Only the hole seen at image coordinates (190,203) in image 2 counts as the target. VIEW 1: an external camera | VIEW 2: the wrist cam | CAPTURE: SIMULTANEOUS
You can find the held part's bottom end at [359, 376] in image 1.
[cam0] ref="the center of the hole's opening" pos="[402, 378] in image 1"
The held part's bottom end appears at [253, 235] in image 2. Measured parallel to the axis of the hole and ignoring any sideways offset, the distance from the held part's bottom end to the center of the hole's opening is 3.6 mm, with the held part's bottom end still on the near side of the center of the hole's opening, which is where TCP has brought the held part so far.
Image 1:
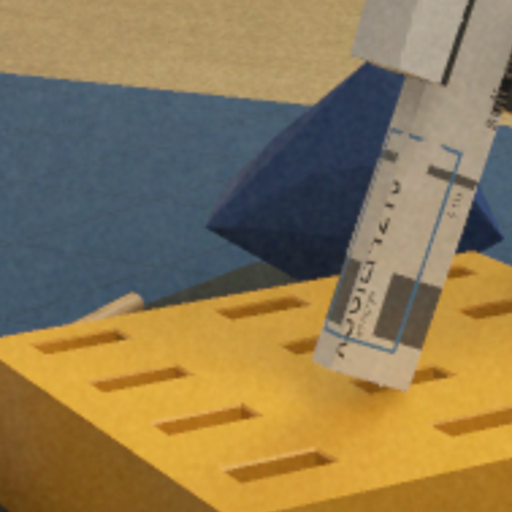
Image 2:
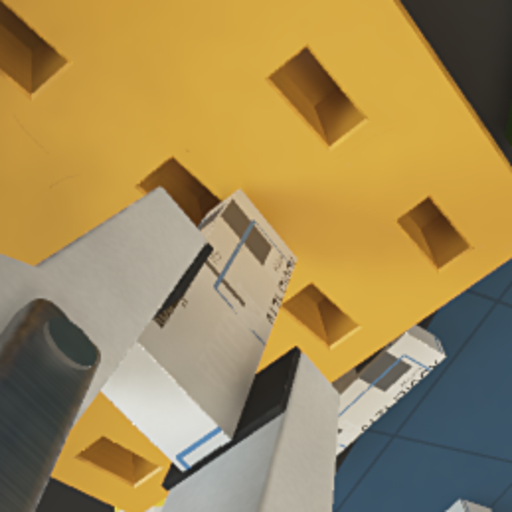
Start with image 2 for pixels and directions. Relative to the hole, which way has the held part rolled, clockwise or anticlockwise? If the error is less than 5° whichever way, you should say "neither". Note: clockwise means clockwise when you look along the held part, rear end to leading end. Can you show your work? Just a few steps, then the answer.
Across its leading end, its midline runs from [224, 200] to [281, 269]
Matched to the hole, that would run from [223, 200] to [282, 269]
So it's rolled about 1° clockwise
Final answer: neither

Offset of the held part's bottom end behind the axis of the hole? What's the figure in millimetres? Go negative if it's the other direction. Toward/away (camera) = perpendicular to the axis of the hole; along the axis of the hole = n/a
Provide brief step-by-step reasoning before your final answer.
Image 2: leading end at [253, 235], hole at [190, 203]
Image 1: leading end at [359, 376], hole at [402, 378]
Let g be the gap along the axis, d the offset away from image 2's camera, and s the offset to the right in image 2
s ≈ 10.1 mm
In image 2 it looks 7.1 mm out along the axis: 0.55 g + 0.84 d - 0.04 s = 7.1
In image 1 it looks 0.7 mm out along the axis: 0.96 g + 0.03 d - 0.29 s = 0.7
Solving: g = 3.6 mm, d = 6.6 mm
Final answer: 6.6

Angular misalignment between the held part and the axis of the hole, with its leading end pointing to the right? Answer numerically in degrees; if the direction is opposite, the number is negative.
13

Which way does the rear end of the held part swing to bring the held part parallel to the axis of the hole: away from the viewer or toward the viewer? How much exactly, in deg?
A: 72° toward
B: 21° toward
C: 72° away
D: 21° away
D
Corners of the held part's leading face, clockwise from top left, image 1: [311, 360], [387, 382], [407, 392], [330, 370]
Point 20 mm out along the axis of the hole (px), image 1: [396, 272]
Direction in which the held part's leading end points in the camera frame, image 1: [-0.33, 0.94, 0.11]
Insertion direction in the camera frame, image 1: [0.04, 0.94, 0.34]
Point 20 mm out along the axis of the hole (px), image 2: [202, 269]
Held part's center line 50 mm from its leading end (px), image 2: [198, 335]
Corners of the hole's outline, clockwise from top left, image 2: [138, 186], [172, 158], [239, 218], [206, 244]
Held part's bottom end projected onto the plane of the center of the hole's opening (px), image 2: [250, 224]
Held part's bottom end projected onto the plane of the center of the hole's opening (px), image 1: [360, 395]
